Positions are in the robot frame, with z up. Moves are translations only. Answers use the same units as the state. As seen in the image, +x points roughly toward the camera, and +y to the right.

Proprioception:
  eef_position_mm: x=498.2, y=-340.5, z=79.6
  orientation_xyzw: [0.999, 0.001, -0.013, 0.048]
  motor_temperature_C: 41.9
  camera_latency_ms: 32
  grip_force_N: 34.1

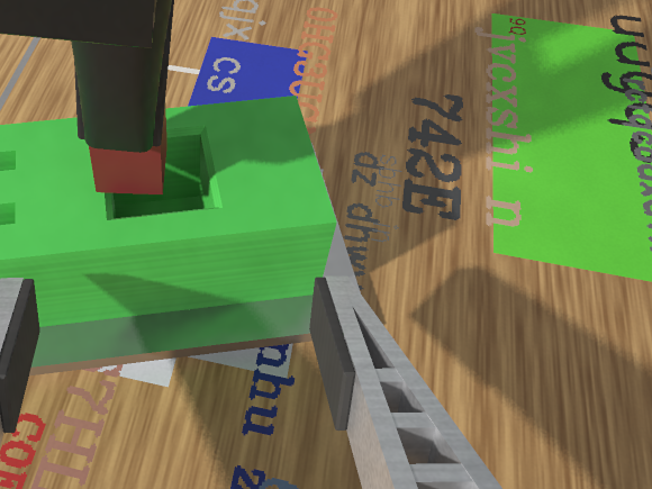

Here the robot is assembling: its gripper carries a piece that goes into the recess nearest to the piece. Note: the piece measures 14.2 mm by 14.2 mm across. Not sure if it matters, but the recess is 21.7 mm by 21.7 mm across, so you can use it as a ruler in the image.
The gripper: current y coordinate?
-340.5

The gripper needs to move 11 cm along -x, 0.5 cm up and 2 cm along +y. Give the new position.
x=388.2, y=-320.5, z=84.6

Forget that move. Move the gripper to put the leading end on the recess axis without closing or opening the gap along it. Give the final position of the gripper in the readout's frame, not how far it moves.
x=497.1, y=-334.9, z=79.6
